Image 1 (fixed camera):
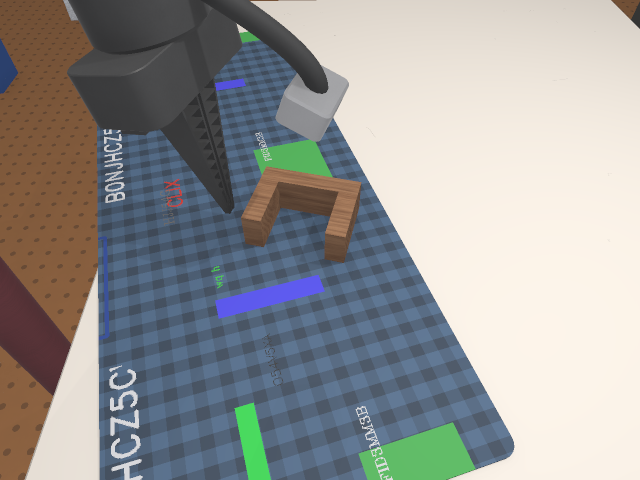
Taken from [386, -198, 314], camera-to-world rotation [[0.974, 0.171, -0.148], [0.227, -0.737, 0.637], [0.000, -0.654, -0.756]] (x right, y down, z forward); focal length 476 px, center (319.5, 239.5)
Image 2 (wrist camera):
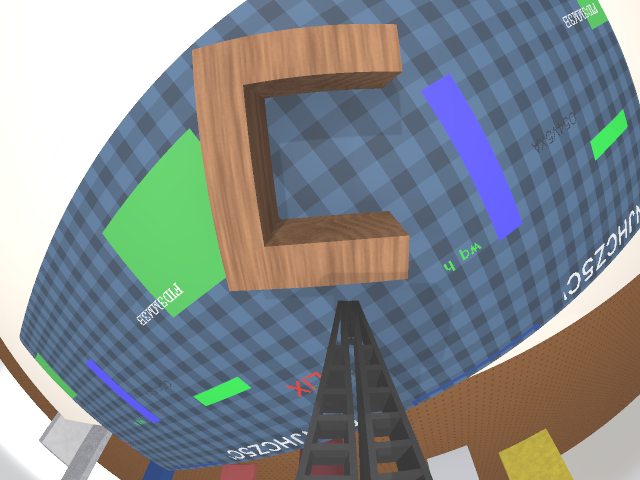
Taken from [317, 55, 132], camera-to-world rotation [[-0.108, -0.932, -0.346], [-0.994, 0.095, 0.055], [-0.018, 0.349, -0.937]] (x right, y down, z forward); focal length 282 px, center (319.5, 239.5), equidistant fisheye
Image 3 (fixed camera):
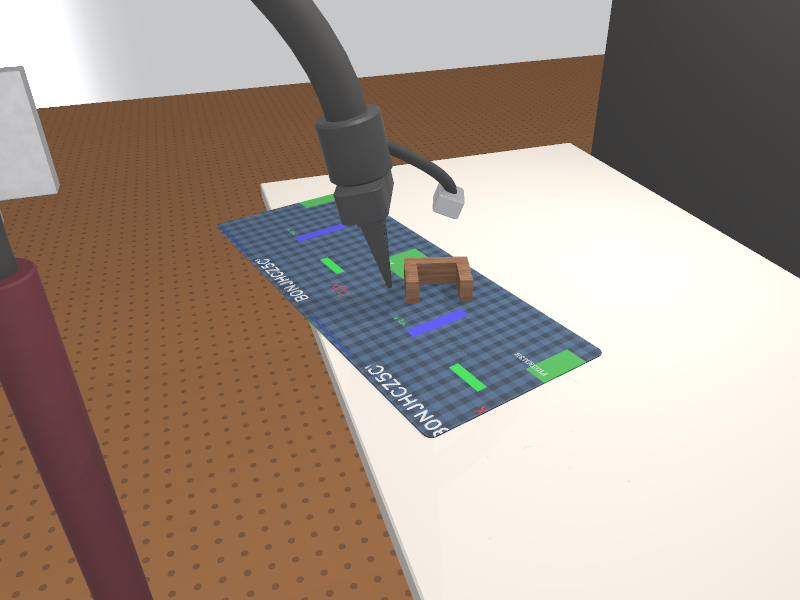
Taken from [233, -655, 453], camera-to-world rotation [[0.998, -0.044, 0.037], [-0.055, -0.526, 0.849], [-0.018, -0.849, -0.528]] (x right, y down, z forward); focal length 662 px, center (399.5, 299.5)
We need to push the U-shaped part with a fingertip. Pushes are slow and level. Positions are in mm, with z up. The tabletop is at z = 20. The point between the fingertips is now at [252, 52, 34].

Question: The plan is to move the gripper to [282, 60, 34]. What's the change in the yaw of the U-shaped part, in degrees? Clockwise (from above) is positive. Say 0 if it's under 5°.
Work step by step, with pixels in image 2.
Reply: The push goes from [347, 304] to [320, 238].
In image 2, it goes mostly up.
The center of mass is at [287, 160].
The push's line passes through the center of mass.
Pushing up, through the center of mass, slides it with almost no turn.
Answer: 0
